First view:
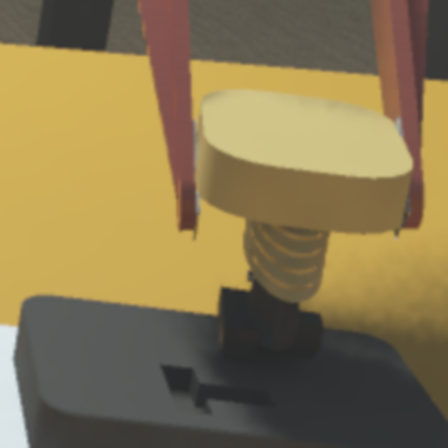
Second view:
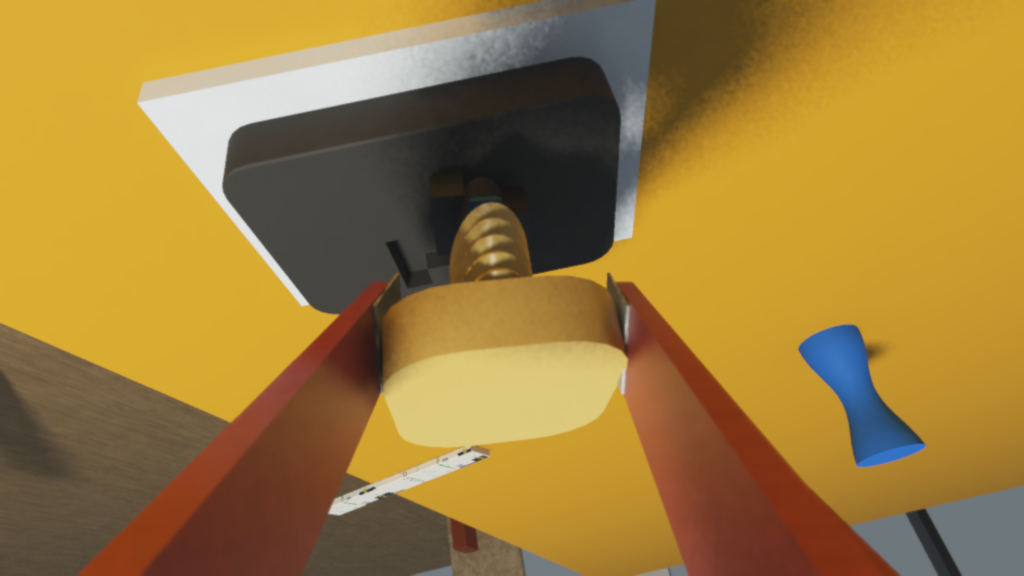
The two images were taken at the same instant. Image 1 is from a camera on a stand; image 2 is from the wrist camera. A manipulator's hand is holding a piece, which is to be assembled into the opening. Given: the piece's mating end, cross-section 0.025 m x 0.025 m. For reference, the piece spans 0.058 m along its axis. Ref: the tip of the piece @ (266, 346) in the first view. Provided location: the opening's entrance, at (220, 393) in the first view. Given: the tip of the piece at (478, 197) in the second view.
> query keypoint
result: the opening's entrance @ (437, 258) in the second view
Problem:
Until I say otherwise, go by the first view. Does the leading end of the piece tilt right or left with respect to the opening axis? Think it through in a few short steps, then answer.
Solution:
Leading end at (266, 346)
50 mm back along its center line: (297, 161)
If it were straight, that would be at (304, 159)
The difference has a component of 6.7 px left
At about 4.19 px/mm, that's 6.7 / 4.19 = 1.6 mm
Its back end leans asin(1.6 / 50) = 2° that way, so its leading end points right
Final answer: right
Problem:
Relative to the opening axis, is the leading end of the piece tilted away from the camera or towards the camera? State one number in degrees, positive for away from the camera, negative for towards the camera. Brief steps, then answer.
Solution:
If it were straight, the piece would be seen about 68° from end-on
It's seen about 65° from end-on
Its back end leans 68 - 65 = 3° towards the camera, so its leading end points away from the camera
Final answer: +3
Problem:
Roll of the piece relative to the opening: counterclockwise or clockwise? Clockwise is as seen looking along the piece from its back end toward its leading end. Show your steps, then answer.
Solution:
Across its leading end, its midline runs from (223, 340) to (309, 352)
Matched to the opening, that would run from (224, 343) to (308, 349)
So it's rolled about 9° clockwise
Final answer: clockwise
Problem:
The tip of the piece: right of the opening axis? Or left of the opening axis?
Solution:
right
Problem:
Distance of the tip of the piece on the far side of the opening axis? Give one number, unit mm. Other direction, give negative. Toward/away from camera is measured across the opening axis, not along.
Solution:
+29.7
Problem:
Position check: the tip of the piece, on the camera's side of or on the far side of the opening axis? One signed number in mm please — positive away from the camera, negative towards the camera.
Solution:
+29.7
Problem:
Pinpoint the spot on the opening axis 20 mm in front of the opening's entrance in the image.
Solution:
(235, 315)
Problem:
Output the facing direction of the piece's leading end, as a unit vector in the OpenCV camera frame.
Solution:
[-0.09, 0.95, 0.30]
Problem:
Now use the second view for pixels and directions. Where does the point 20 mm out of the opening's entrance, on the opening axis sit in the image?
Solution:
(444, 313)
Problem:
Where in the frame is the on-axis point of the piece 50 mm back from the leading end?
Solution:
(500, 369)
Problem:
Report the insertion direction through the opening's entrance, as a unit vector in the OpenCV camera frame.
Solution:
[-0.17, -0.82, 0.55]
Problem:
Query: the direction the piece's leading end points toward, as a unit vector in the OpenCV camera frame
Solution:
[-0.13, -0.85, 0.51]
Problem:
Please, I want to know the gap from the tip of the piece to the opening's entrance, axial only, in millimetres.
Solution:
2.3 mm
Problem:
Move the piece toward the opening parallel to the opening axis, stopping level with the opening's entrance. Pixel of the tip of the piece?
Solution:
(477, 190)
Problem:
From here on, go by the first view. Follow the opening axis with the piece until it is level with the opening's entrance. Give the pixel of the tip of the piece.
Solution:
(264, 355)
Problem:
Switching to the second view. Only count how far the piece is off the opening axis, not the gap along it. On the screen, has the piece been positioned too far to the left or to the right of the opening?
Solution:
It has been positioned too far to the right.
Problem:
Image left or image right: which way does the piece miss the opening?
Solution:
Image right
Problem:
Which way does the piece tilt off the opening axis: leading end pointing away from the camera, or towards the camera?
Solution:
towards
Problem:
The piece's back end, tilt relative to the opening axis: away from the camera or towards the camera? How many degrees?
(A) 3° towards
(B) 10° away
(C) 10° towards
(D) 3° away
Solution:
D
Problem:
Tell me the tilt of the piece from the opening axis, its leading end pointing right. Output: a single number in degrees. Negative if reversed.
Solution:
+2
